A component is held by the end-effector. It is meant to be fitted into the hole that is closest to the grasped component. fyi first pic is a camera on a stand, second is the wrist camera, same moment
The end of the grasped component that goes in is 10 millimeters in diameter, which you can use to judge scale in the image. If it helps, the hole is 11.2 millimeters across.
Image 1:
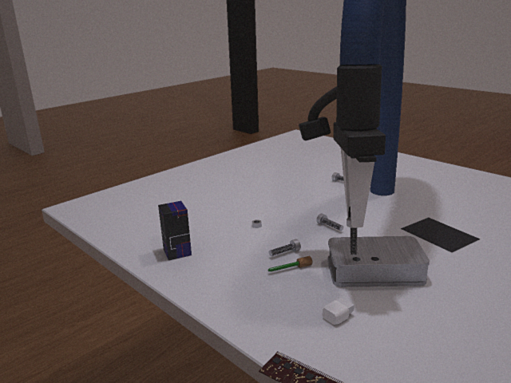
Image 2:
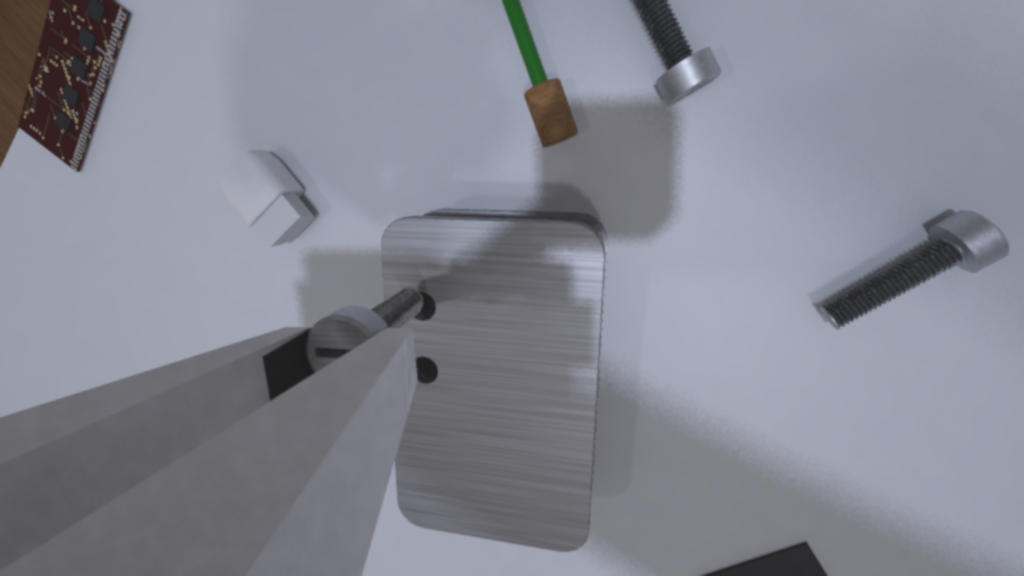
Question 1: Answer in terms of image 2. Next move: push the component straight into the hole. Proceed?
No. Tilt the component's back end 5.8° left, pivoting on its tip. Move the component 4.4 mm down in the image. Then guide it straight in.

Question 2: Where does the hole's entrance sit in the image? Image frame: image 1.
(356, 259)

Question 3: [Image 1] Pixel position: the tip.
(353, 253)

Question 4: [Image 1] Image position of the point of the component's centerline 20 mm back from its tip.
(353, 240)

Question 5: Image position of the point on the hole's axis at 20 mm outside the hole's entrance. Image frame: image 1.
(357, 246)

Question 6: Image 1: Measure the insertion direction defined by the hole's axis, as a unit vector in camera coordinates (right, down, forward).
[0.03, 0.92, 0.39]

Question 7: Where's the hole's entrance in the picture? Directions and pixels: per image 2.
(421, 306)

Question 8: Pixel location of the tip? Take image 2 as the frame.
(409, 300)

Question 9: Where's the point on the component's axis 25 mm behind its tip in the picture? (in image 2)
(382, 321)

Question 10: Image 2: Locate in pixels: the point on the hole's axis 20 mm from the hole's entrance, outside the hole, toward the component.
(397, 323)

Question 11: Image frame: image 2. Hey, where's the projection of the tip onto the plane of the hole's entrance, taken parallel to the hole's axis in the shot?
(419, 294)

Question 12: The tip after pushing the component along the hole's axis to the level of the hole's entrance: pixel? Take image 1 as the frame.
(353, 259)
